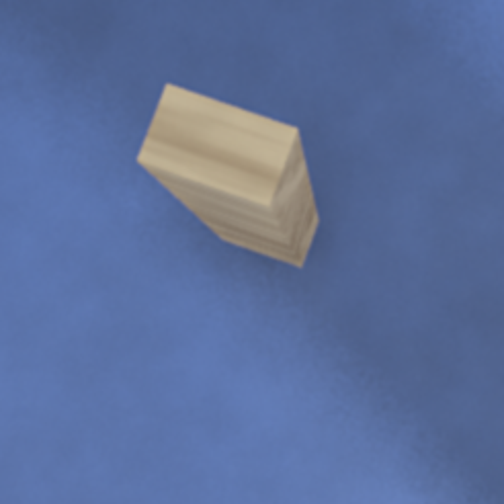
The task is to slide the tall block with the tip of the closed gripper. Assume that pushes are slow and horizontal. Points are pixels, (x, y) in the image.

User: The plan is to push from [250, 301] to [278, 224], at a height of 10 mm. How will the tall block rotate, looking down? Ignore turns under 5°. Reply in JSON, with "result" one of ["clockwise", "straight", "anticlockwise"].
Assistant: {"result": "anticlockwise"}
